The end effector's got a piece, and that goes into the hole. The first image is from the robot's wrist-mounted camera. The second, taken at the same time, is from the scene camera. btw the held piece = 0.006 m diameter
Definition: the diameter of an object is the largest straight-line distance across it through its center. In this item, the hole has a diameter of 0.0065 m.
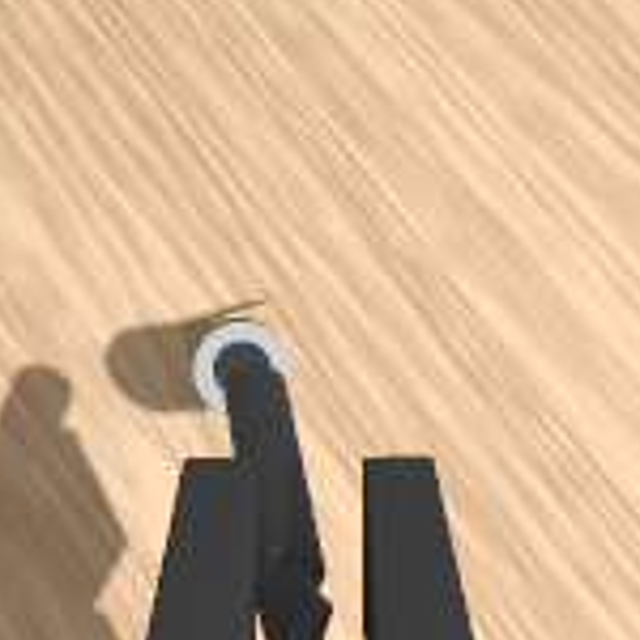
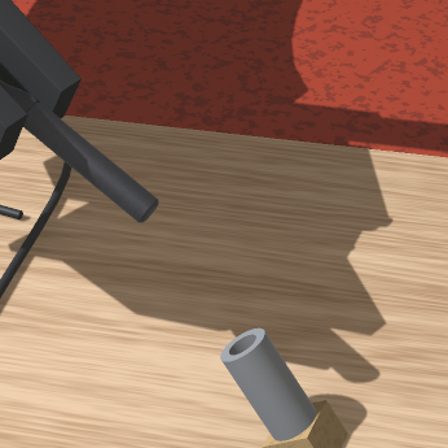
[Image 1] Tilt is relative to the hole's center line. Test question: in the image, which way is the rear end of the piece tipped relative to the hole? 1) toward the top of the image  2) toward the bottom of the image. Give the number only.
2
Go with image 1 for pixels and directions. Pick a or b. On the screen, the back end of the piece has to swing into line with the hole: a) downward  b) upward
b
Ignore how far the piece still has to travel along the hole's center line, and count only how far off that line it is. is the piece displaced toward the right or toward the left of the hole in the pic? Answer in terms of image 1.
toward the right
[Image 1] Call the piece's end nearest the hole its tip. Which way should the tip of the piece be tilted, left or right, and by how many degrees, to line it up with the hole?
Right, 4 degrees
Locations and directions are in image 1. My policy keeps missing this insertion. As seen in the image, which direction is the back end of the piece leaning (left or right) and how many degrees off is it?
Right, 4 degrees
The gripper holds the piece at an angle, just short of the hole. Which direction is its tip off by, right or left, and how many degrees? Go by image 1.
Left, 4 degrees
